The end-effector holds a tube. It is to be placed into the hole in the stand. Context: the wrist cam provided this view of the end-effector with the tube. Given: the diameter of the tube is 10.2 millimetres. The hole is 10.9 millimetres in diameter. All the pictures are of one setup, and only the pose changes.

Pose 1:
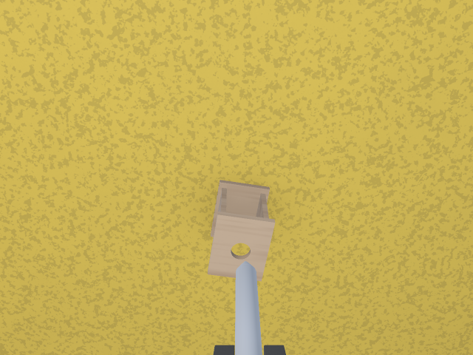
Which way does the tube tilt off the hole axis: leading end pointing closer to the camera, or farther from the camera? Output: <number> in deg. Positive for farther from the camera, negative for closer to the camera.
6
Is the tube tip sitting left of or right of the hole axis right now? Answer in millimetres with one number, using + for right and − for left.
2.4
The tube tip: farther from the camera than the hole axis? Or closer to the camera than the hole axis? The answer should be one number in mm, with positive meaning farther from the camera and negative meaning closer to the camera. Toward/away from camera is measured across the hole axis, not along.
-5.8
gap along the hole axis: 19.0 mm

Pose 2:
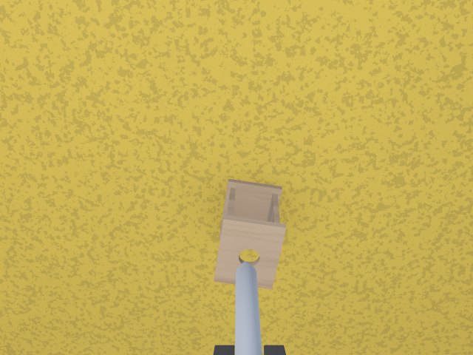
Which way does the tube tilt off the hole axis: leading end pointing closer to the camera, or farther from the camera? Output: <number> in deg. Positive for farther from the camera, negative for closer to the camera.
8
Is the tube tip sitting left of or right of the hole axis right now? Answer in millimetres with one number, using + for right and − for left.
-1.7
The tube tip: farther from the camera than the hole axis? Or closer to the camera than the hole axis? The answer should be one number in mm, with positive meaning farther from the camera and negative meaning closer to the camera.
2.1
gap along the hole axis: 2.0 mm

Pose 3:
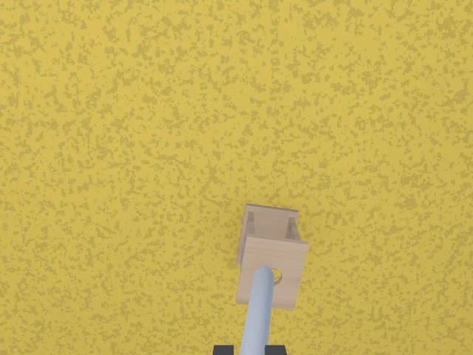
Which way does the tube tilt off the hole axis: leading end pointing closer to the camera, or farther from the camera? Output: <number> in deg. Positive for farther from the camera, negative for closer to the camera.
3
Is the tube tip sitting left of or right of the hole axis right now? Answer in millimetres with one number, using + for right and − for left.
-2.5
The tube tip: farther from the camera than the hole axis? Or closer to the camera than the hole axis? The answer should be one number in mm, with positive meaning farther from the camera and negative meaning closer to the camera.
-6.1
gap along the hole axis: 0.3 mm

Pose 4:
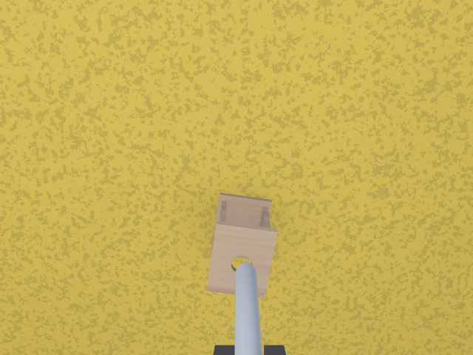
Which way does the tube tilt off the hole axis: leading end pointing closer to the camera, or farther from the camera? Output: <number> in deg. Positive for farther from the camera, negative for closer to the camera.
0
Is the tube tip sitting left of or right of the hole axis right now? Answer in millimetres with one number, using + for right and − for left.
2.1
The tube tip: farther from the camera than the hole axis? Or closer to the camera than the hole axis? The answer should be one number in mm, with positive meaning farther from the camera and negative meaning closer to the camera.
-2.6
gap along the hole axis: 3.4 mm

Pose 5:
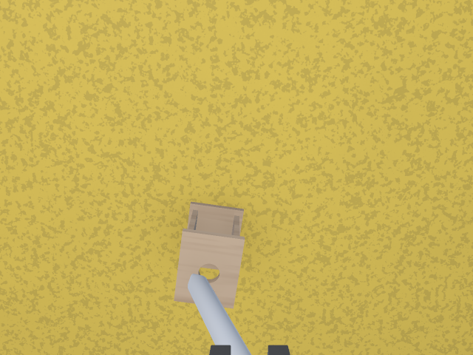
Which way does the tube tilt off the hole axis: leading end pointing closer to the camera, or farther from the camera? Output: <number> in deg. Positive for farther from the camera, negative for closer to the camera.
4
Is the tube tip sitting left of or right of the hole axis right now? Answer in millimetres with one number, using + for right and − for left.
-7.7
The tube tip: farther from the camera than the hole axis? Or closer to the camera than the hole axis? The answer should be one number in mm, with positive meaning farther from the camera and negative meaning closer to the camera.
1.5
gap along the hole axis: 2.3 mm

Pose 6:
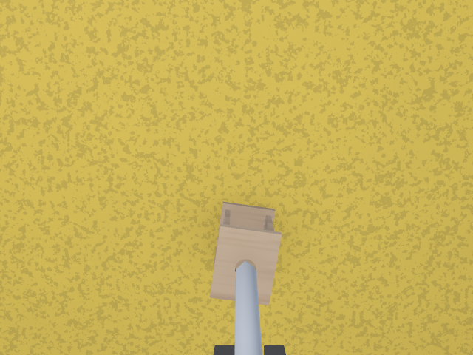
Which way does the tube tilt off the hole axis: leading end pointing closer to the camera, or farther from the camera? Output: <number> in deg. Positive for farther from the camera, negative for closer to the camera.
-6
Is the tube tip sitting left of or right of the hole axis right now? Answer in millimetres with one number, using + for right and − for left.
0.2
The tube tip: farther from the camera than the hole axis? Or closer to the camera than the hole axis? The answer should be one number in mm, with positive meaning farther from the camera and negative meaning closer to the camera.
-3.3
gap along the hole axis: 0.3 mm

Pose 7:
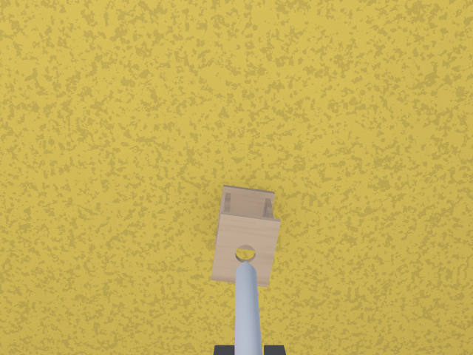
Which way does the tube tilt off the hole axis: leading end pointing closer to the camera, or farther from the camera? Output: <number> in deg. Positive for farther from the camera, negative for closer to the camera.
0
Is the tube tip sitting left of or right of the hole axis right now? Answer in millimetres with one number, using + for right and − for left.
0.0
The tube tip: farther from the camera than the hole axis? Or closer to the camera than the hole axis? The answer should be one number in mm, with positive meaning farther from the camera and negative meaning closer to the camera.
0.0
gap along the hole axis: 9.5 mm
